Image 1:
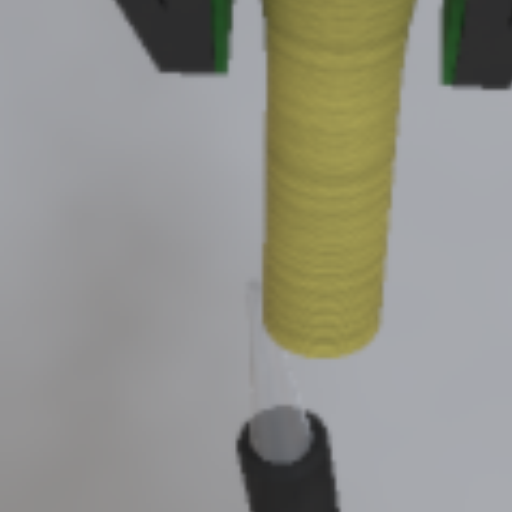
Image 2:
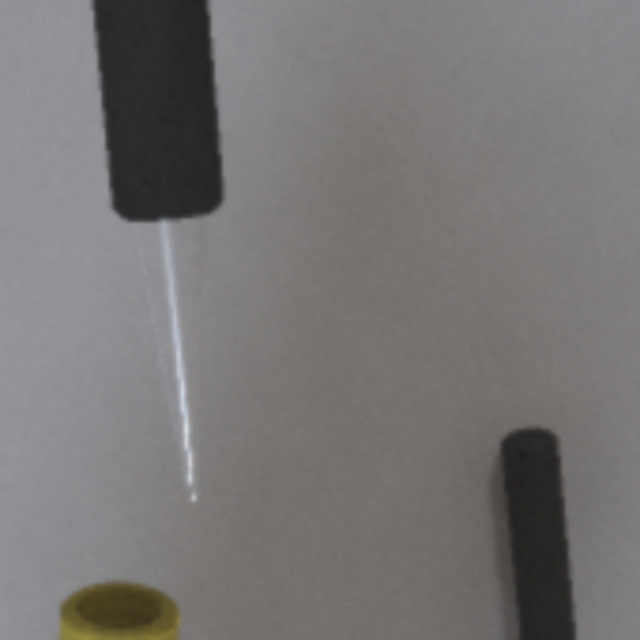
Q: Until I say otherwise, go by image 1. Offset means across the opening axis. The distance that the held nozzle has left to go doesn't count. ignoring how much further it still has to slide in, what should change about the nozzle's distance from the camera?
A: make it closer

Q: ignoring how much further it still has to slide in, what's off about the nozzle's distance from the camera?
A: it's too far

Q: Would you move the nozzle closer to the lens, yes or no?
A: Yes

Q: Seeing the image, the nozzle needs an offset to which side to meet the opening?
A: The right

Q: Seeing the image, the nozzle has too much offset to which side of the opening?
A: The left

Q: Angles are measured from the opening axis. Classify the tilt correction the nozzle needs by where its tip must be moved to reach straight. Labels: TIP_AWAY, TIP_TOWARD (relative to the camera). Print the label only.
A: TIP_AWAY

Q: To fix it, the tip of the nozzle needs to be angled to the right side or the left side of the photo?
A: It needs to be angled to the right side.
